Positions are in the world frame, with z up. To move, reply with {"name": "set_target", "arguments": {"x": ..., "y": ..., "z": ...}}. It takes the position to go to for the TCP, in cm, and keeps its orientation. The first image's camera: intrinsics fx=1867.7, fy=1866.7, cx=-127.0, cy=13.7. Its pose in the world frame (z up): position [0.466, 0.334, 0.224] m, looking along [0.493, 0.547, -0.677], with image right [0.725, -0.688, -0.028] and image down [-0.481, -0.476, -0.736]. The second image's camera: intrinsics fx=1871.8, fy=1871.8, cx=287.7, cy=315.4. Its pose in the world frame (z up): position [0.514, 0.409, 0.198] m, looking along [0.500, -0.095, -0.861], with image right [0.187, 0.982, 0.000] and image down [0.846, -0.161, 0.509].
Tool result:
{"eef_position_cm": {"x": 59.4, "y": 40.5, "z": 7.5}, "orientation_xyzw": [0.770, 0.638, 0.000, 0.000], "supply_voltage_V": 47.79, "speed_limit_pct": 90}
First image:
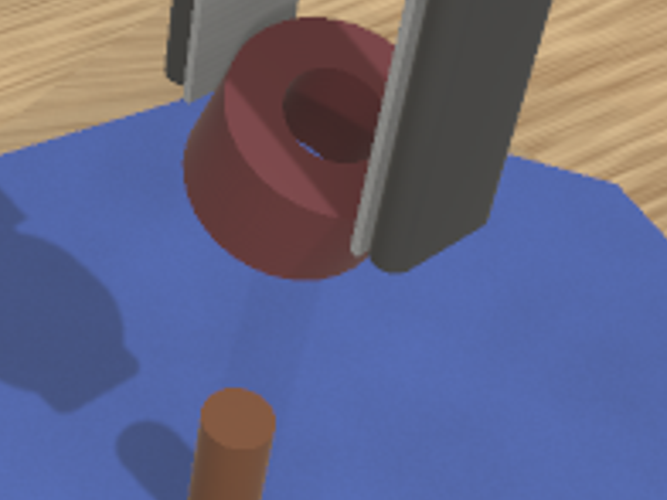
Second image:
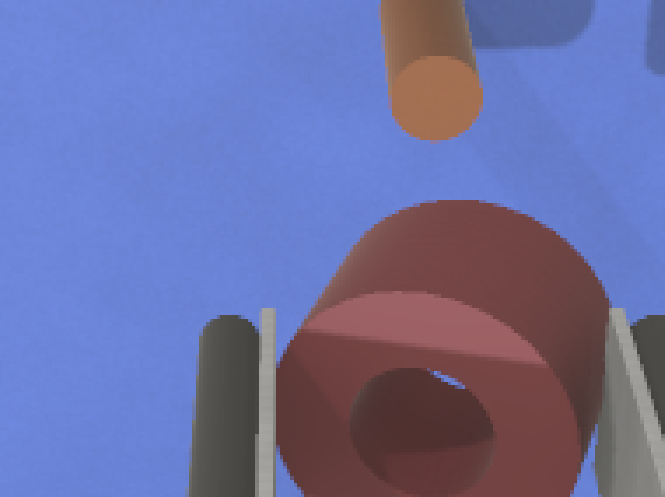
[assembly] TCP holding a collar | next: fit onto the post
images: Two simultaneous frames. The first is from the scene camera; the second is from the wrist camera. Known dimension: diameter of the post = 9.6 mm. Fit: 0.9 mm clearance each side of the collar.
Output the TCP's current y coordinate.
40.5 cm
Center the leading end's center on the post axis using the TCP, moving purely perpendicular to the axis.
{"name": "set_target", "arguments": {"x": 59.3, "y": 40.5, "z": 7.5}}
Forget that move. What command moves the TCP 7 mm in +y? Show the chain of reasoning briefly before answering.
Now at {"x": 59.4, "y": 40.5, "z": 7.5}
Move by {"x": 0.0, "y": 0.7, "z": 0.0}
x: 59.4 + 0.0 = 59.4
y: 40.5 + 0.7 = 41.2
z: 7.5 + 0.0 = 7.5
Answer: {"name": "set_target", "arguments": {"x": 59.4, "y": 41.2, "z": 7.5}}
